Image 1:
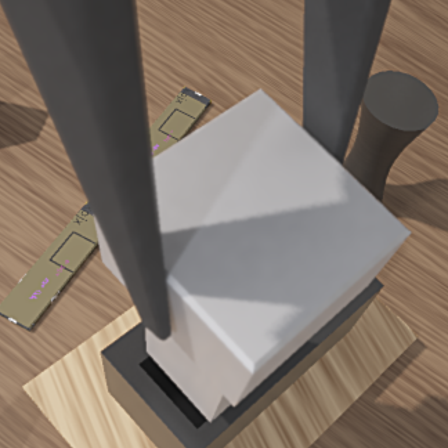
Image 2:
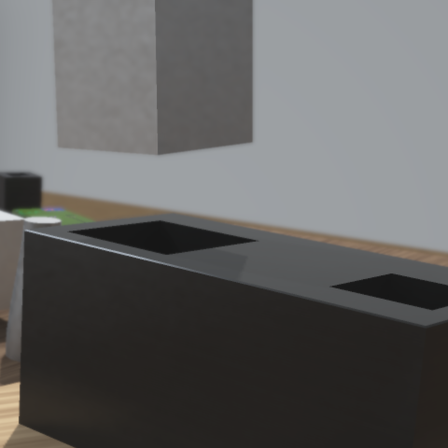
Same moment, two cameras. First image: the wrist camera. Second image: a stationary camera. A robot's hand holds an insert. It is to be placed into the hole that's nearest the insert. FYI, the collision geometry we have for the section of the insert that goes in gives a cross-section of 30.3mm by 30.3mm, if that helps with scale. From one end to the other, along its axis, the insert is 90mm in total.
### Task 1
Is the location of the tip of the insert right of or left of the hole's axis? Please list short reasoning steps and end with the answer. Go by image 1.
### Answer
Tip at (214, 355), hole at (200, 368)
Gap along the axis ≈ 20.7 mm
Pushed straight in, it lands at (208, 376)
Its miss has a component of 9.3 px right
Scale that way ≈ 2.83 px/mm
Offset = 9.3 / 2.83 = 3.3 mm
Answer: Right
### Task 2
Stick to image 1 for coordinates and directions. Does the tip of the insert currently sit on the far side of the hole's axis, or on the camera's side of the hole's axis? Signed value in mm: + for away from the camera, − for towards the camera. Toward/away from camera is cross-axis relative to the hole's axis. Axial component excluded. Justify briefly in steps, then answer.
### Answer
Image 1: tip at (214, 355), hole at (200, 368)
Image 2: tip at (155, 145), hole at (163, 236)
Let g be the gap along the axis, d the offset away from image 1's camera, and s the offset to the right in image 1
s ≈ 3.3 mm
In image 1 it looks 4.8 mm out along the axis: 0.35 g + 0.94 d - 0.02 s = 4.8
In image 2 it looks 19.8 mm out along the axis: 0.98 g - 0.02 d - 0.17 s = 19.8
Solving: g = 20.7 mm, d = -2.5 mm
Answer: -2.5
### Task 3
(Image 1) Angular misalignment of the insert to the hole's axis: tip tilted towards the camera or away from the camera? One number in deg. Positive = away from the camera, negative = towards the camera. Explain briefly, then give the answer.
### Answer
Tip at (214, 355)
50 mm back along its center line: (232, 297)
If it were straight, that would be at (233, 283)
The difference has a component of 13.2 px towards the camera
At about 3.56 px/mm, that's 13.2 / 3.56 = 3.7 mm
Its upper end leans asin(3.7 / 50) = 4° that way, so its tip points away from the camera
Answer: +4
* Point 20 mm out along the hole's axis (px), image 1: (205, 347)
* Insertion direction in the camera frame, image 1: [-0.17, 0.44, 0.88]
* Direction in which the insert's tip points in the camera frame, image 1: [-0.16, 0.37, 0.91]
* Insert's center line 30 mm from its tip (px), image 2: (152, 4)
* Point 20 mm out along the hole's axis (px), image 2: (168, 147)
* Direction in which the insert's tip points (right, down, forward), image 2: [0.03, 0.98, 0.22]
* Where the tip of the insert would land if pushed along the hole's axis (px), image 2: (150, 237)
